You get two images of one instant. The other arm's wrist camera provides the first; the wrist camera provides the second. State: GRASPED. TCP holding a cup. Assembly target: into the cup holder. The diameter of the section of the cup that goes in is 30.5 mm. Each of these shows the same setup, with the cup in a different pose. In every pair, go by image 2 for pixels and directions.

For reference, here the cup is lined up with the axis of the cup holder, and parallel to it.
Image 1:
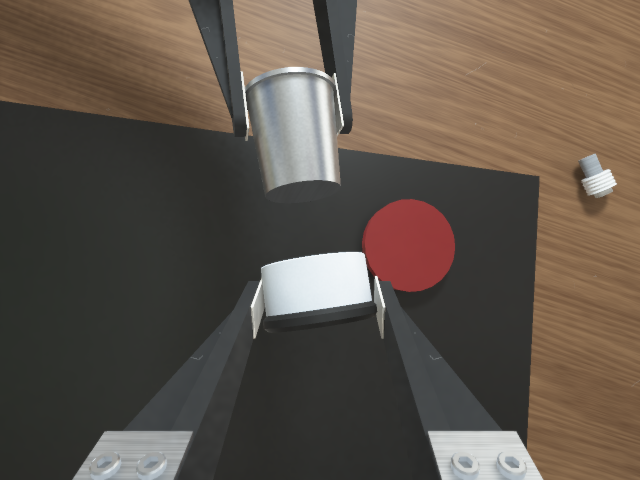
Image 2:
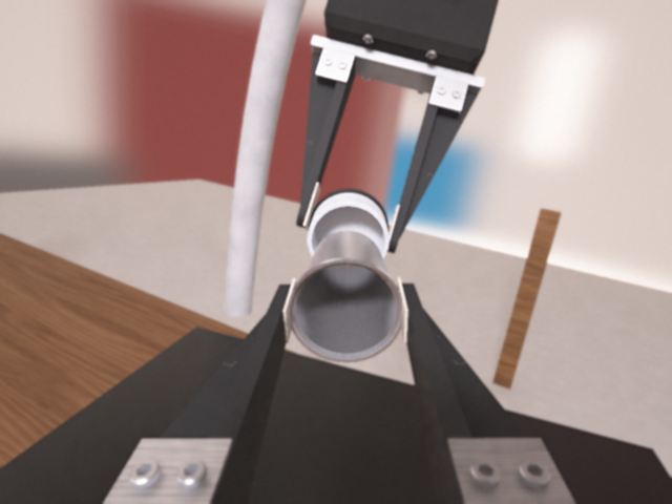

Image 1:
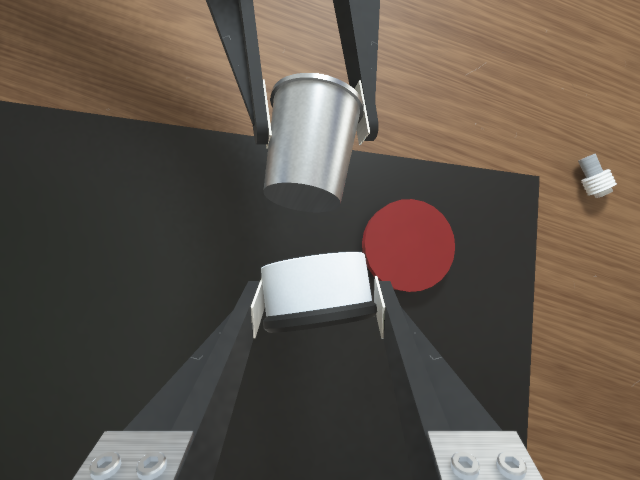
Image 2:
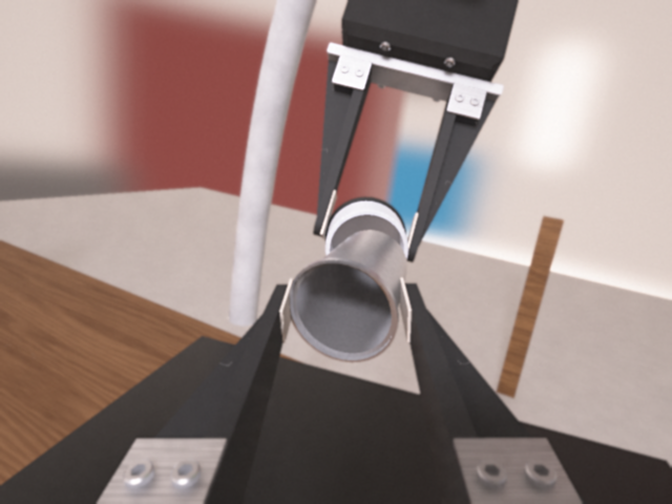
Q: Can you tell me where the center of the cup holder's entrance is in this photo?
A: (366, 250)
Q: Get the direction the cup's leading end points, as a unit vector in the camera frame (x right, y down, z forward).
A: [0.31, -0.36, 0.88]

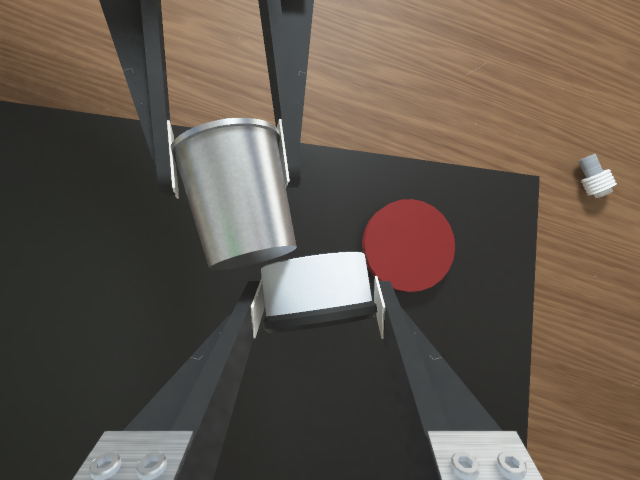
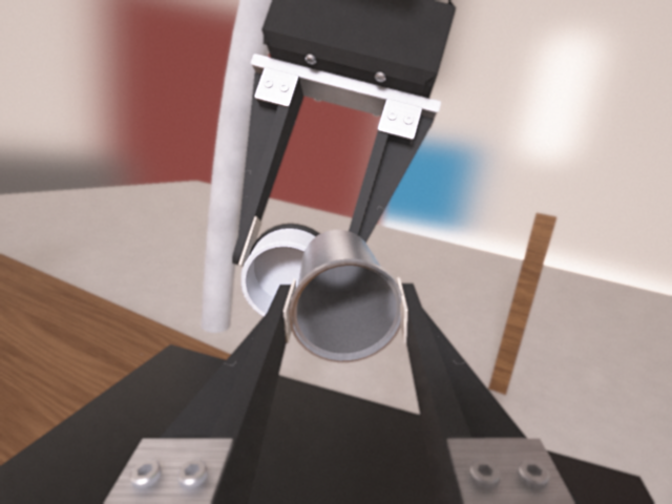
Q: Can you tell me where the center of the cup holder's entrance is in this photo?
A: (286, 284)
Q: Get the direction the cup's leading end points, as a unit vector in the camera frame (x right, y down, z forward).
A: [-0.10, -0.37, 0.92]

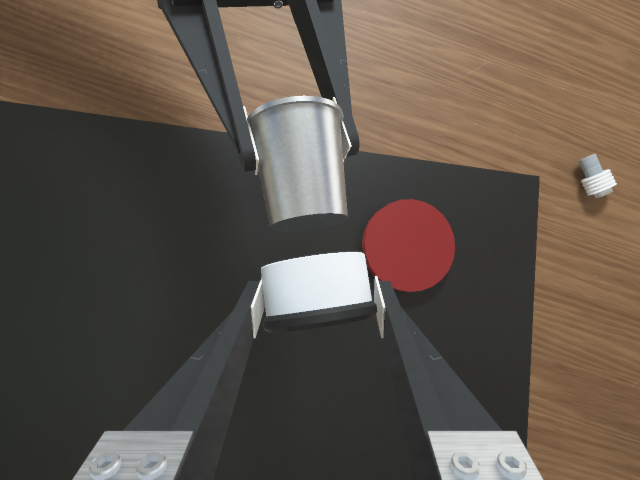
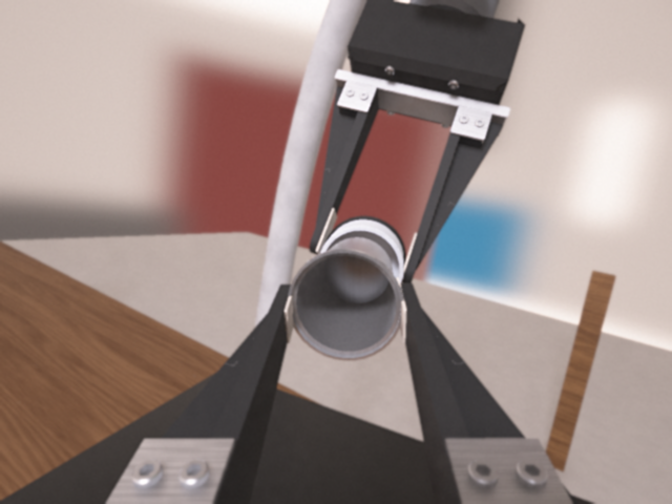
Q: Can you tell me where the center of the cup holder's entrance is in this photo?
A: (360, 268)
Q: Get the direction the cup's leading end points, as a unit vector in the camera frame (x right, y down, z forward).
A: [0.13, -0.22, 0.97]

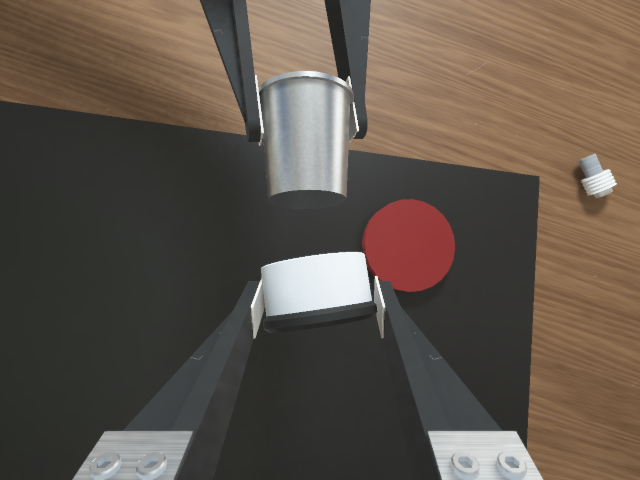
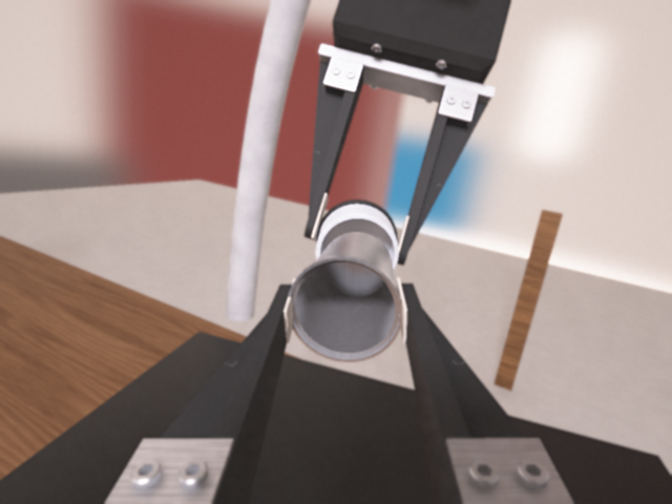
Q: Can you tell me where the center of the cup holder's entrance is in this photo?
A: (357, 254)
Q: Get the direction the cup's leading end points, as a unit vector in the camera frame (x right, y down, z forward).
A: [0.13, -0.32, 0.94]
